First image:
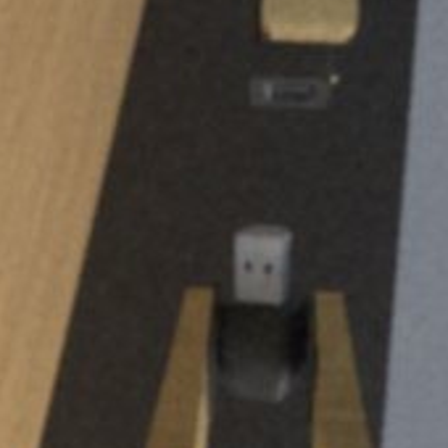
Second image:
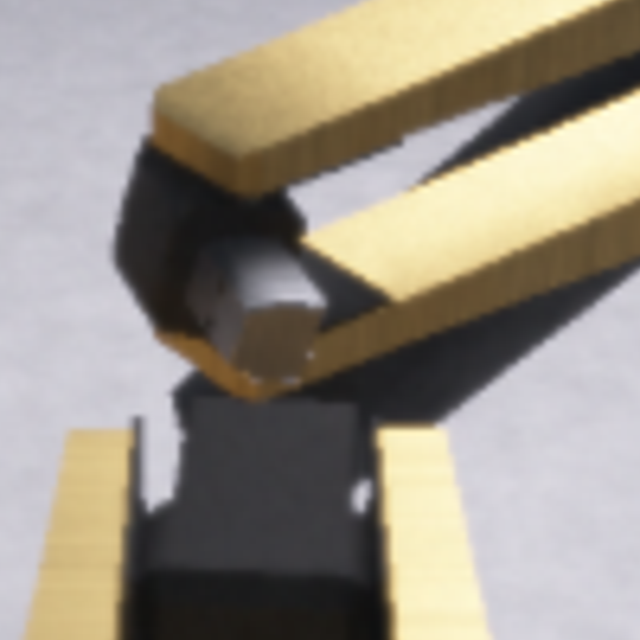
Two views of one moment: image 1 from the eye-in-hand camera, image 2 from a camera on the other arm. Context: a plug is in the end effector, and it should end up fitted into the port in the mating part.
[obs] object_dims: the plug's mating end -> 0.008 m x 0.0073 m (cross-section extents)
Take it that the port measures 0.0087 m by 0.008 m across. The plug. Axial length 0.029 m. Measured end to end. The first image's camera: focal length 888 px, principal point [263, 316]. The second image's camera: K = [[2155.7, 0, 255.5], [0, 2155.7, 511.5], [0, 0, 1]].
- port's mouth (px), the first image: [289, 93]
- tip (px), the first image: [265, 230]
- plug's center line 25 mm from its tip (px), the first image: [262, 368]
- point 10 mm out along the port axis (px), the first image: [287, 149]
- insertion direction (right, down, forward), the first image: [0.03, -0.99, 0.13]
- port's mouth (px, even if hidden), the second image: [272, 474]
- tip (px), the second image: [276, 342]
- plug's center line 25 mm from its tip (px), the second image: [182, 206]
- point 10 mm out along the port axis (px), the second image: [280, 400]
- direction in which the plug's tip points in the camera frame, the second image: [0.35, 0.57, -0.74]
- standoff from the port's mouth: 23.9 mm
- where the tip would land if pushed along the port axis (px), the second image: [257, 508]
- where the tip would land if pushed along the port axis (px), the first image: [270, 95]
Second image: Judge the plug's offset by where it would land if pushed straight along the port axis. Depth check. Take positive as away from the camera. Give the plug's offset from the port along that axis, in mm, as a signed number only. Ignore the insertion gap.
+3.4
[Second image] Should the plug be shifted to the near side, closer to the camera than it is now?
Yes
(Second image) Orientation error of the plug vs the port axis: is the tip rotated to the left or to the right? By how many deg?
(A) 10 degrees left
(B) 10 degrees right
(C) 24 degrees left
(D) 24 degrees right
D
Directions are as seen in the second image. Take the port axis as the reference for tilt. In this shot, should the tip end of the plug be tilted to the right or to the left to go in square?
It should be tilted to the left.
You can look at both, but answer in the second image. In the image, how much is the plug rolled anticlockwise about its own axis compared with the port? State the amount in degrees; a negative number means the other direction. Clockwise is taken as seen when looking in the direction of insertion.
18
